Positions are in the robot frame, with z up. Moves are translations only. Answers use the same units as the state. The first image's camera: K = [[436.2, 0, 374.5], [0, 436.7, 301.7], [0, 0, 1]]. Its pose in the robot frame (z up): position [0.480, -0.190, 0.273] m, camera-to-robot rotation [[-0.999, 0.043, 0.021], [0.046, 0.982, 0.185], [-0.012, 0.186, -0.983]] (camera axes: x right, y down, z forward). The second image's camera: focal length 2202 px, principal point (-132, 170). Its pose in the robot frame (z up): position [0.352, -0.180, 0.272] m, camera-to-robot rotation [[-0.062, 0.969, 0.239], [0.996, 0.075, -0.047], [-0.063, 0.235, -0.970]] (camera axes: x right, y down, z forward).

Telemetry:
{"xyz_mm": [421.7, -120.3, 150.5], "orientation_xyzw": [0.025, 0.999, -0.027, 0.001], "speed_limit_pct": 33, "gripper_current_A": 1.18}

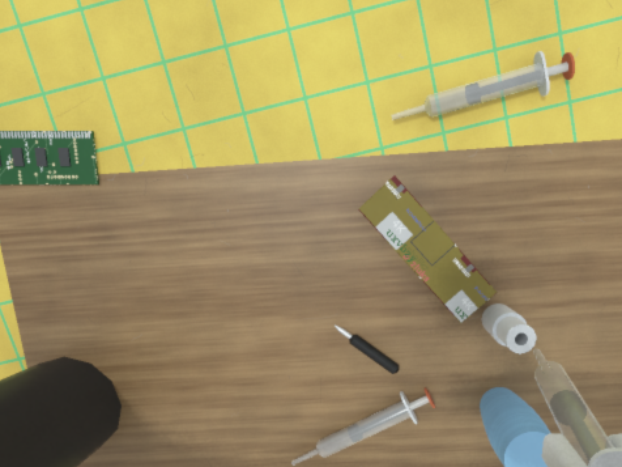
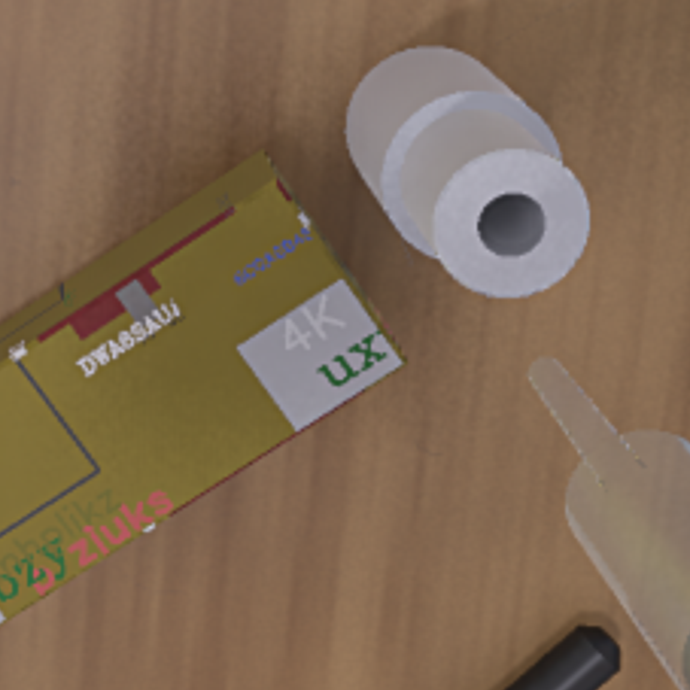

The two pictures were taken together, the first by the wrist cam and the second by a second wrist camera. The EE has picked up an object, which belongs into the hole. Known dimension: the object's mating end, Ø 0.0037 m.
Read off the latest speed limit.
33%
